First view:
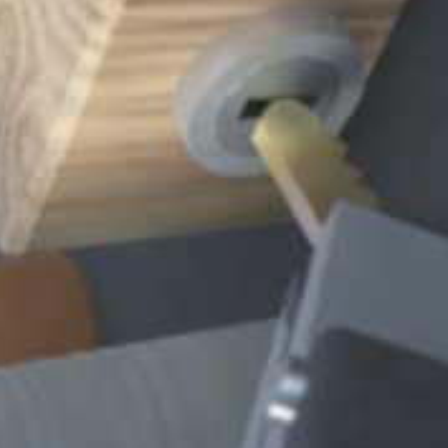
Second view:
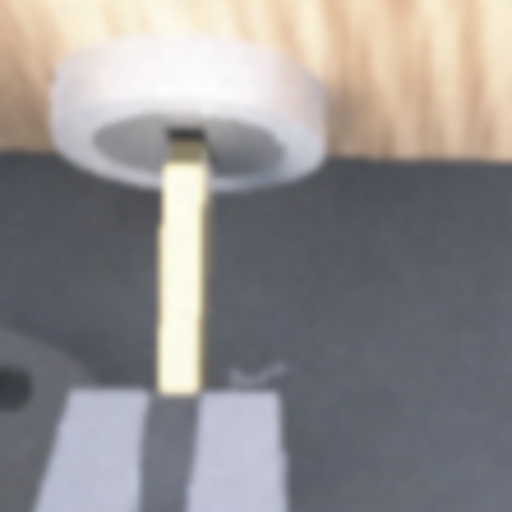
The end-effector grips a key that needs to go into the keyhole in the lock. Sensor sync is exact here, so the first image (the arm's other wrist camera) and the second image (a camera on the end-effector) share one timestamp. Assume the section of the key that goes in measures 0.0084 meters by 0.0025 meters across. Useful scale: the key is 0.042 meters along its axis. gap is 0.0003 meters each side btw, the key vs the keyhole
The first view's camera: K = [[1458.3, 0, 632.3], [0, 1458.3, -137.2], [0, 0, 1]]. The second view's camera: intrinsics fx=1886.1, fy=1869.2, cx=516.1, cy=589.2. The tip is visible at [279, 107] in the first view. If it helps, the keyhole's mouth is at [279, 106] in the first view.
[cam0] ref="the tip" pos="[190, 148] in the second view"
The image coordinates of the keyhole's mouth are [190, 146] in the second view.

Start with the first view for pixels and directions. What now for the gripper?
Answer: It's lined up and straight, so push it straight in.

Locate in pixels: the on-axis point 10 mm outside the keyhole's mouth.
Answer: [318, 172]

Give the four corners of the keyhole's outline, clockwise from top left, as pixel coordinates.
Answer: [246, 97], [321, 93], [310, 115], [236, 120]

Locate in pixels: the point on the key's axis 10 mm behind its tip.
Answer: [318, 173]

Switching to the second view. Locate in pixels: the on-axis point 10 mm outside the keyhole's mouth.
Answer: [187, 274]

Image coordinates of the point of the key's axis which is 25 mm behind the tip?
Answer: [183, 472]

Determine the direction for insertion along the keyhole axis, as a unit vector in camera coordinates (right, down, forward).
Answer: [0.00, -0.99, 0.12]

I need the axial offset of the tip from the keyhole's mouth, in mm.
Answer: 0.2 mm

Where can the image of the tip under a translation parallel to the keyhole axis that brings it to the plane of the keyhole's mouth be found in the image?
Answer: [190, 146]

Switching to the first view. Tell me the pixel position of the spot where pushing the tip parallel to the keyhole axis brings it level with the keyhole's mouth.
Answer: [279, 106]
